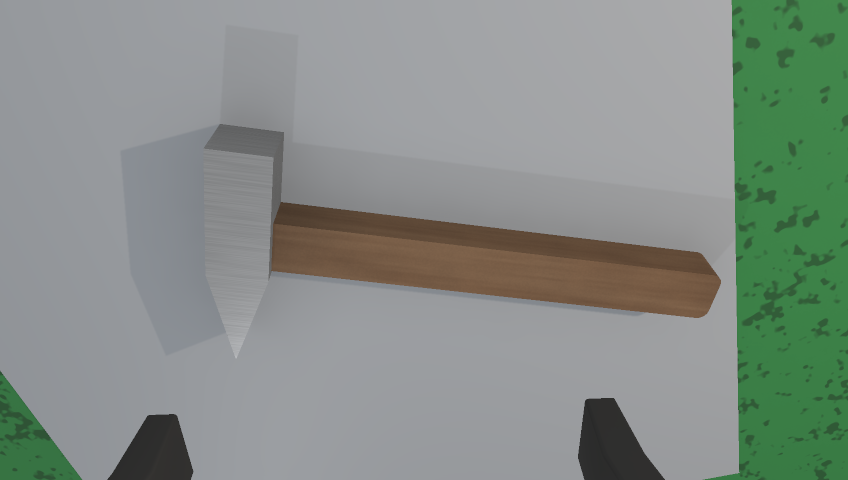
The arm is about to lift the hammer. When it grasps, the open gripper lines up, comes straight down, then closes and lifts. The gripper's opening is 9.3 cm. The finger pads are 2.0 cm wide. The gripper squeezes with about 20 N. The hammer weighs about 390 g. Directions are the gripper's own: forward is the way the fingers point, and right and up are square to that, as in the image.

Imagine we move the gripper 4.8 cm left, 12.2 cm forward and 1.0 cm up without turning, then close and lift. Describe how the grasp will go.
It's held firmly, and lifts cleanly.
